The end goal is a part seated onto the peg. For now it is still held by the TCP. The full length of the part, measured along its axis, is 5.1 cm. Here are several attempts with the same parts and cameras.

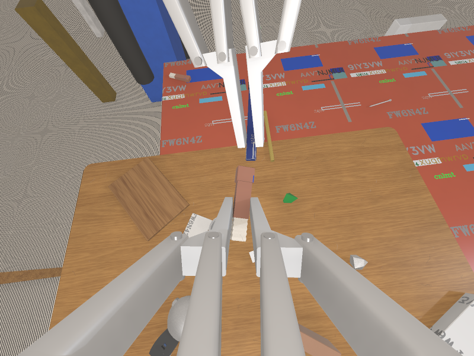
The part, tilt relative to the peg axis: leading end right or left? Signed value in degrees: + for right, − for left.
3.2
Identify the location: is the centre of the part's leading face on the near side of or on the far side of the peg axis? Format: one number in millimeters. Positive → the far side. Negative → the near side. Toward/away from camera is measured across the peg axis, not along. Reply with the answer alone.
-2
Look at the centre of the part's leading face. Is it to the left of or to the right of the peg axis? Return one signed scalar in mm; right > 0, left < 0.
-4
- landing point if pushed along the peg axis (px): (245, 158)

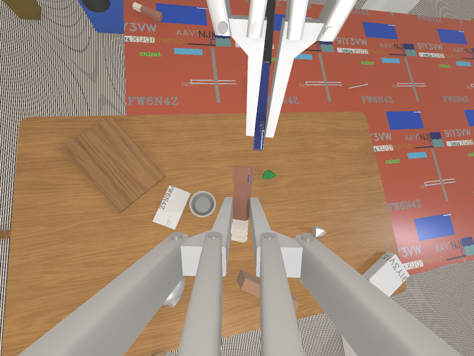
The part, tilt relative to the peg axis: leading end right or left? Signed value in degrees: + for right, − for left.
-0.9
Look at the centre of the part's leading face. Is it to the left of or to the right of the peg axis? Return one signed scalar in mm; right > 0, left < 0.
-9
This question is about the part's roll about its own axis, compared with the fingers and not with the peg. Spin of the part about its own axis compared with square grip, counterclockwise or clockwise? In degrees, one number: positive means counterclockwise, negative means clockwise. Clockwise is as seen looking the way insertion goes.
24.0
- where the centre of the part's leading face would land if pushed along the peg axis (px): (245, 148)

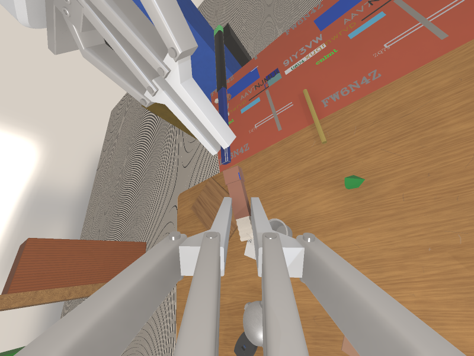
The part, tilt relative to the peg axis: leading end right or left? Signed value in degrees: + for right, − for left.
-9.0
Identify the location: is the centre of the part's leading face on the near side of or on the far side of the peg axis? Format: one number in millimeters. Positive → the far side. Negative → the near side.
4
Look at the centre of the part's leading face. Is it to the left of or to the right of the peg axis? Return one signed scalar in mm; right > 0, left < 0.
4
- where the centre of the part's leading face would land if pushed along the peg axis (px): (231, 164)

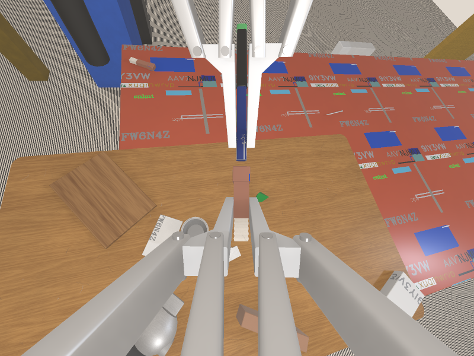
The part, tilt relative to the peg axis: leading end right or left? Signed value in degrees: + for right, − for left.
0.0
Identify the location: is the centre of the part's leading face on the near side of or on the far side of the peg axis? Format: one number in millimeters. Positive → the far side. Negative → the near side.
0
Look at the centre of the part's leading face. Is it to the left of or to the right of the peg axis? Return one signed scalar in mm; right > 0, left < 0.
0
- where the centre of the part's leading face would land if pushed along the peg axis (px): (241, 160)

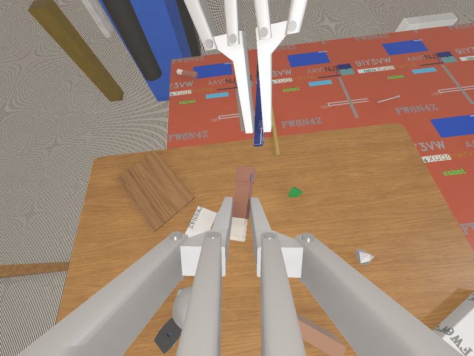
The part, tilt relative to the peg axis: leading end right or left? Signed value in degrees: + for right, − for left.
3.9
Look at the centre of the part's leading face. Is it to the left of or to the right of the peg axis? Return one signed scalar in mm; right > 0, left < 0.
-8
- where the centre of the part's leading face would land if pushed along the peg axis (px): (248, 144)

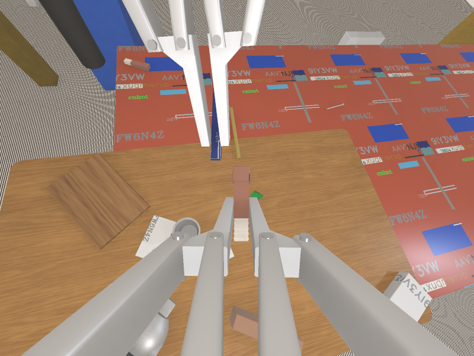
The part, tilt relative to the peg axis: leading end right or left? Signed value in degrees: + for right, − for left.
0.5
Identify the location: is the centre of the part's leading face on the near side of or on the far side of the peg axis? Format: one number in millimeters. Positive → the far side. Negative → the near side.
6
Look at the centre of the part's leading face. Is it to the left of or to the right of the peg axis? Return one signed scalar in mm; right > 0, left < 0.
19
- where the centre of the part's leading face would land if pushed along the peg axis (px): (241, 162)

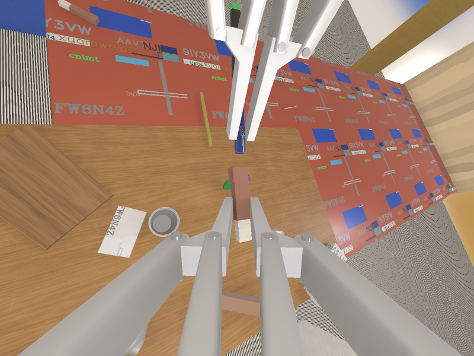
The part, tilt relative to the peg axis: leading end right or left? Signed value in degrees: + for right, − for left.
-2.6
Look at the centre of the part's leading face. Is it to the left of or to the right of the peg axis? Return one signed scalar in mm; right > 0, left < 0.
-2
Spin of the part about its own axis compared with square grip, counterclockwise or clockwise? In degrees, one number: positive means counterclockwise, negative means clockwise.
-26.6
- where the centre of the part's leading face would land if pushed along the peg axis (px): (237, 151)

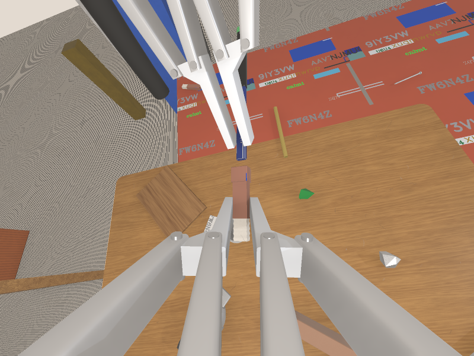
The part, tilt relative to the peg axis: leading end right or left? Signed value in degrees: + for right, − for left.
-0.9
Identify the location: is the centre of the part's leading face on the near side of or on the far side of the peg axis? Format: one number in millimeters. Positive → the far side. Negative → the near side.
-4
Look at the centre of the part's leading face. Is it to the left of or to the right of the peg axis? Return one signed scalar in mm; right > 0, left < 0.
0
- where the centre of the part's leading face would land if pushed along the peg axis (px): (240, 157)
